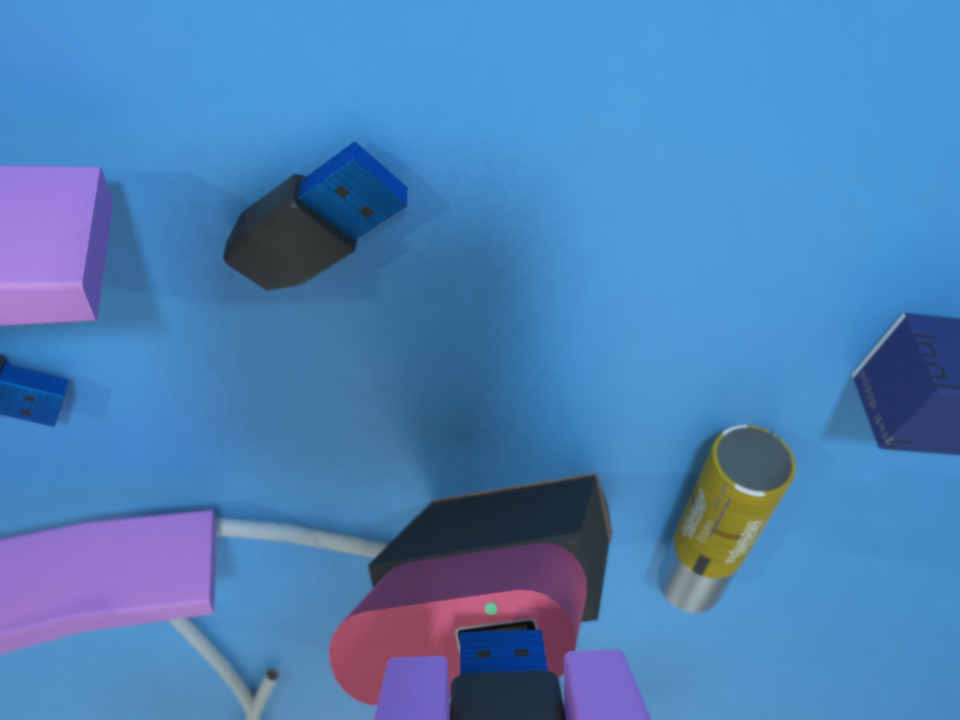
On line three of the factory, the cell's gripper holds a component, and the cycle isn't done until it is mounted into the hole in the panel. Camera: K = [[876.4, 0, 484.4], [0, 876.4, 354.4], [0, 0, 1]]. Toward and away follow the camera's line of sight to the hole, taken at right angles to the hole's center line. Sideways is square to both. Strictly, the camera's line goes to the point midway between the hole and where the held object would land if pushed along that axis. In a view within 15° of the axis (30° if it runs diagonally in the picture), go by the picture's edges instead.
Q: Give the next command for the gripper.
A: Swing the component's tail end 15 degrees left and 6 degrees towards the camera, pivoting on its tip. Twist it 11 degrees counterclockwise, as seen from its tail end. Move the component 1 mm left and 5 mm away from the camera. Then guide it straight in.
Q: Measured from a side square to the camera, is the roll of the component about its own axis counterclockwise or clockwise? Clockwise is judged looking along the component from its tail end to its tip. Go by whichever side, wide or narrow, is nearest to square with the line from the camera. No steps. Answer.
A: Clockwise
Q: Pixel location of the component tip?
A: [501, 643]
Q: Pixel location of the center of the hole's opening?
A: [498, 640]
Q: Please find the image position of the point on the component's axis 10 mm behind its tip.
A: [504, 686]
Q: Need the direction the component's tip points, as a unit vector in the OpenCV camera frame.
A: [-0.03, -0.27, 0.96]
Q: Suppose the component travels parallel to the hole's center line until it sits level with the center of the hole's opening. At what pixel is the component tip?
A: [512, 617]
